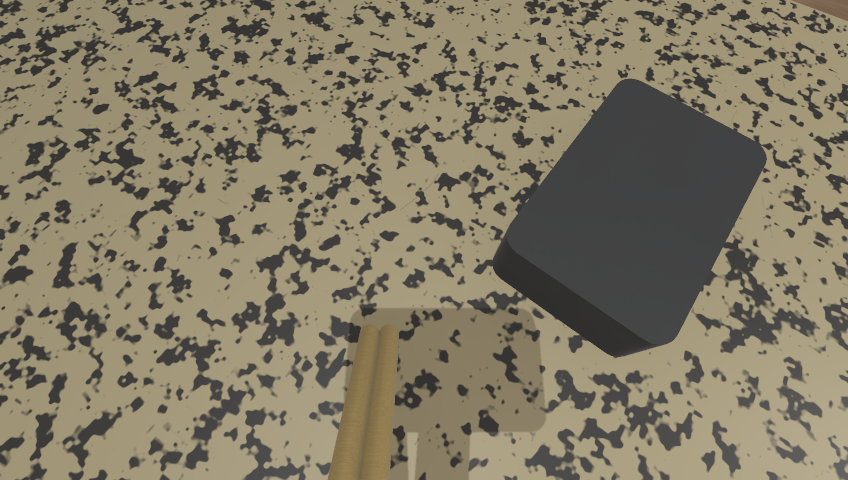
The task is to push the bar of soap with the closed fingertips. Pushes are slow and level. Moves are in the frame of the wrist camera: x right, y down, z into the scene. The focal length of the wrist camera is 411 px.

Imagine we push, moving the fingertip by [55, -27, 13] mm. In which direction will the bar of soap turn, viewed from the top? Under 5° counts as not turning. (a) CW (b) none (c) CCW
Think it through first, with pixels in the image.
The push goes from [380, 334] to [561, 240].
In the image, it goes mostly right.
The center of mass is at [624, 210].
The push's line passes through the center of mass.
Pushing right, through the center of mass, slides it with almost no turn.
Answer: b

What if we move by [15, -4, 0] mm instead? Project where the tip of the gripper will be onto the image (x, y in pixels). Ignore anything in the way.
[432, 319]

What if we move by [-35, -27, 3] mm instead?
[259, 239]

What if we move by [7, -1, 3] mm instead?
[404, 329]
